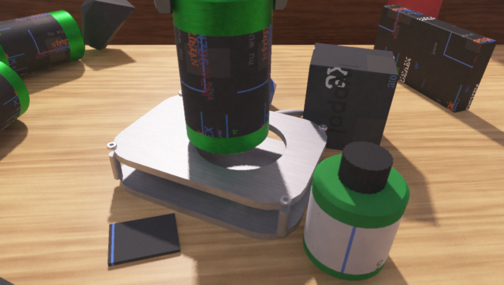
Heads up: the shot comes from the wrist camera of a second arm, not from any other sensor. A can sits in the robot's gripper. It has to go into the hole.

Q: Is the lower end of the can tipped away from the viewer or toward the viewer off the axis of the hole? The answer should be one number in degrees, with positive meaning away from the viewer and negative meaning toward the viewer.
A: +1

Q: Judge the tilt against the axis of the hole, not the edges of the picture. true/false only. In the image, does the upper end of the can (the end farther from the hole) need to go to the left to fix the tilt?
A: false

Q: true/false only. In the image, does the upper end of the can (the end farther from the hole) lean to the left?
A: true
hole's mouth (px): (241, 141)
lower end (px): (228, 132)
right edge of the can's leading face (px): (264, 131)
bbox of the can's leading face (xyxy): [190, 113, 265, 154]
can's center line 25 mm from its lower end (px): (226, 92)
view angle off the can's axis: 57 degrees
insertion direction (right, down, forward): [-0.04, 0.83, 0.56]
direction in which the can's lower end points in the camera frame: [-0.01, 0.82, 0.57]
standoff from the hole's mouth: 4.4 mm
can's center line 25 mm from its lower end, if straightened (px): (227, 91)
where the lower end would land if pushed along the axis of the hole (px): (228, 138)
